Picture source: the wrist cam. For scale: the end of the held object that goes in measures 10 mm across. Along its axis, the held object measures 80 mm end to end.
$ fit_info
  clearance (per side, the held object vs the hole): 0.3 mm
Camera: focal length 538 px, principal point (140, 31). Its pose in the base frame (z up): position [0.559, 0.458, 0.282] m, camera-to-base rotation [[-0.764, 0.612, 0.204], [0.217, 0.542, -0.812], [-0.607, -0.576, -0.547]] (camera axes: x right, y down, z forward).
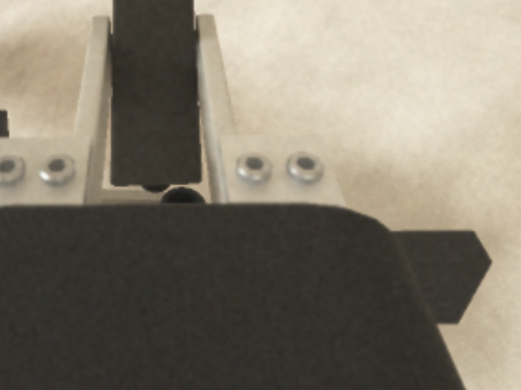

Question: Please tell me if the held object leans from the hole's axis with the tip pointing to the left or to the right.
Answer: Right
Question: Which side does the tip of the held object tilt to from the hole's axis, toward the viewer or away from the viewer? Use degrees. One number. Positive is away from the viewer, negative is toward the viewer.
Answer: 0
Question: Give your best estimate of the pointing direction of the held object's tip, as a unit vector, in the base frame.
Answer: [0.60, 0.01, -0.80]
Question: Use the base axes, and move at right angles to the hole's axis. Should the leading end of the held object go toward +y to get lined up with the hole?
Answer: Yes
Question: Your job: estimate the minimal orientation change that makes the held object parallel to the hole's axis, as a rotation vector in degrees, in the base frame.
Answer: [-1, -3, 0]
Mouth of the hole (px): (183, 205)
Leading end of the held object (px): (155, 180)
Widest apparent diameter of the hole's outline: 35 px
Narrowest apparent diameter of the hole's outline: 28 px
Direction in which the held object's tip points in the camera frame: [0.03, 0.83, 0.55]
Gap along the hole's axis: 9 mm
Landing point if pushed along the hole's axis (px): (153, 201)
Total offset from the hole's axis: 9 mm
